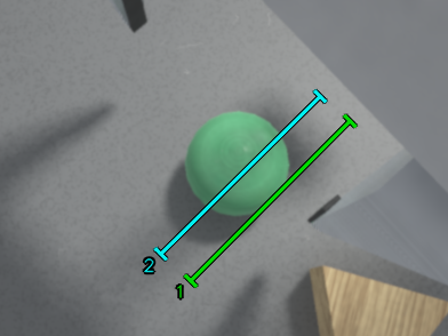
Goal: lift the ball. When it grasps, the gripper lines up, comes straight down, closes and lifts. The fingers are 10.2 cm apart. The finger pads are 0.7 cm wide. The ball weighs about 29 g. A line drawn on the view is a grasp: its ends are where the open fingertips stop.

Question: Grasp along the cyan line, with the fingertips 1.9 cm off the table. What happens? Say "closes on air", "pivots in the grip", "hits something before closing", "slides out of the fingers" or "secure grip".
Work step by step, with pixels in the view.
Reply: Open fingertips: (160, 254) and (320, 96)
Way in: clear.
The fingers overlap it by 2.6 cm from their tips.
Width at the pads: 4.4 cm
Once gripped, the pads press on it head-on.
Weight: about 29 g
Center of mass: (236, 164), 0.4 cm horizontally from the middle of where it's gripped
The pads can hold that.
Answer: secure grip
